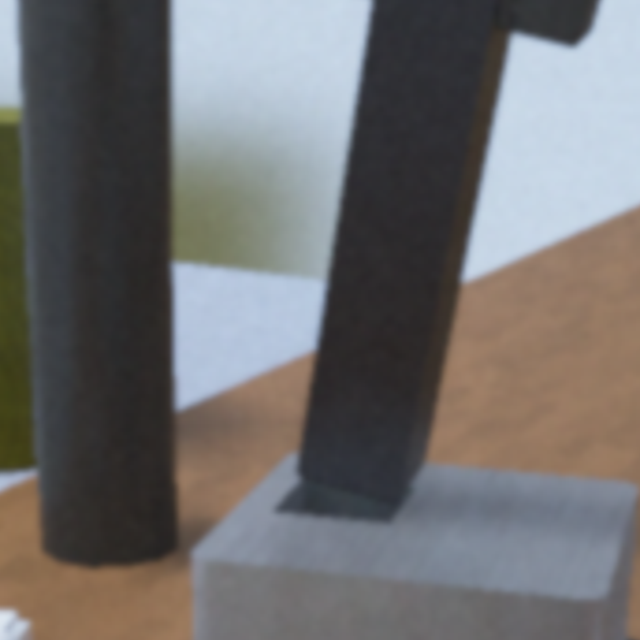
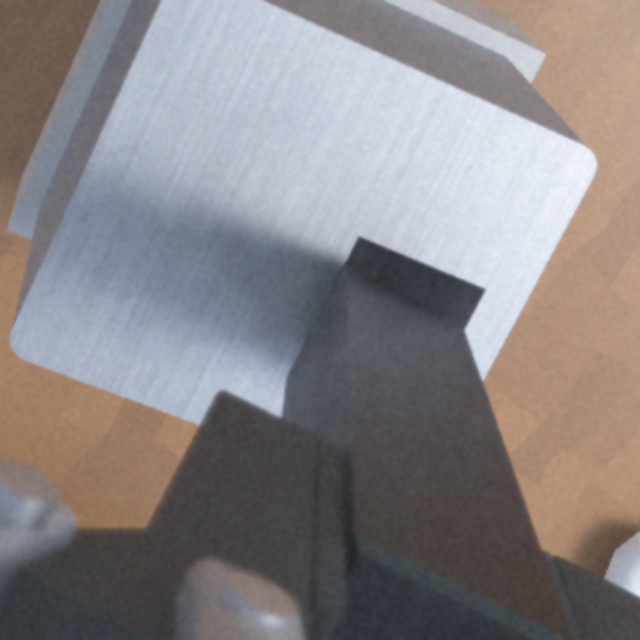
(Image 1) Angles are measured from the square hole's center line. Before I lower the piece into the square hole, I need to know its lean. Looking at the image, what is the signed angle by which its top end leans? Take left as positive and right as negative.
-8°
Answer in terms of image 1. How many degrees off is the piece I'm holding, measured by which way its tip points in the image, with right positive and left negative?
-8°
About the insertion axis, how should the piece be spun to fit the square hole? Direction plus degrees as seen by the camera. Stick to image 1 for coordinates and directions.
CCW 2°
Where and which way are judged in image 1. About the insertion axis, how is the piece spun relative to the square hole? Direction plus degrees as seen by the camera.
CW 2°
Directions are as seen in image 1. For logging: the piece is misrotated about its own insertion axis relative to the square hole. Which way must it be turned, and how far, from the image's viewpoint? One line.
counterclockwise 2 degrees
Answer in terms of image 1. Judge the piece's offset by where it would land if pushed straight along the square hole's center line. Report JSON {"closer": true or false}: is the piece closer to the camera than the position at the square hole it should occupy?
{"closer": false}
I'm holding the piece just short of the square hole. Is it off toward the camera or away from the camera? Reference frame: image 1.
It's off away from the camera.
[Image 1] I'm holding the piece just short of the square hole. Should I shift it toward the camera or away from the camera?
I should shift it toward the camera.
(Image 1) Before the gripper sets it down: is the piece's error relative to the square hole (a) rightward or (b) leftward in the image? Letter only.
a
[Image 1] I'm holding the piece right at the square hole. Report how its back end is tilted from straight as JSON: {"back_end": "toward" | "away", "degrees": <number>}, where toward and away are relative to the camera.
{"back_end": "toward", "degrees": 9}
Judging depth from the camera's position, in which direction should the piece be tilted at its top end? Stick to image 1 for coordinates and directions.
Away from the camera's position
